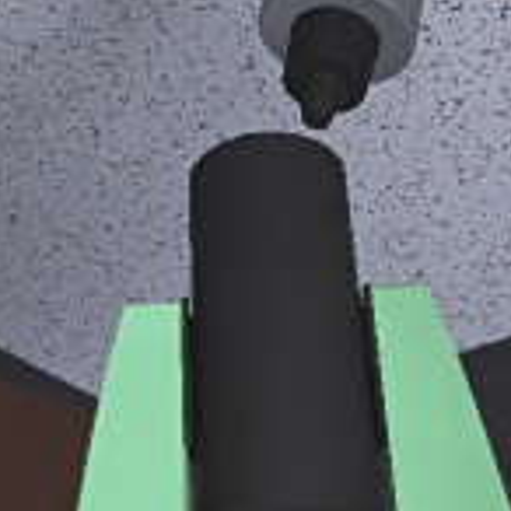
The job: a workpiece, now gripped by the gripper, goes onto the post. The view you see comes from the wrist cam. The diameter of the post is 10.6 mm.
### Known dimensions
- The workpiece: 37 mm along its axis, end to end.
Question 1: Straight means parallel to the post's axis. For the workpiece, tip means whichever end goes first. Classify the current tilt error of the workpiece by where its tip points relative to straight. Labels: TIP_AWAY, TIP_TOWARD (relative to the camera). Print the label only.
TIP_AWAY

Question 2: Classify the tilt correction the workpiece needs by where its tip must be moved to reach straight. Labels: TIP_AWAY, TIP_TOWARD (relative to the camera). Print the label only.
TIP_TOWARD

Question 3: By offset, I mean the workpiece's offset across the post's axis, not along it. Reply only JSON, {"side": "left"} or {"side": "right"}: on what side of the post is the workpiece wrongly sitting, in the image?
{"side": "left"}

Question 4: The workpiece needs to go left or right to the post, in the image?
Right

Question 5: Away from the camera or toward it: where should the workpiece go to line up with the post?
Away from it

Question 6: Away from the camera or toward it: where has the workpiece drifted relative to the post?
Toward it

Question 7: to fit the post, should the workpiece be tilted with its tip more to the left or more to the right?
right

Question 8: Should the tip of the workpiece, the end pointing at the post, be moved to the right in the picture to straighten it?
Yes

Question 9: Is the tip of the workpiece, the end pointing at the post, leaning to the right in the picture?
No
